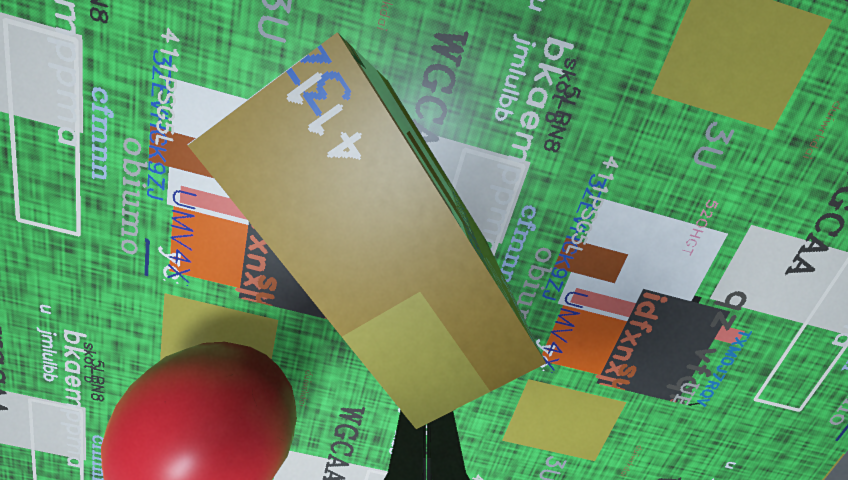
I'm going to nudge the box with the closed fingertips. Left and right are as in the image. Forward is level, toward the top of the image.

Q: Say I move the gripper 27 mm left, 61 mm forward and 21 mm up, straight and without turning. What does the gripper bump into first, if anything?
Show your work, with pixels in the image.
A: Path of the gripper's tip: (426, 427) to (299, 278)
Height above the table: 56 mm to 77 mm
After 22 mm, a finger hits the box at (416, 426).
Answer: The box
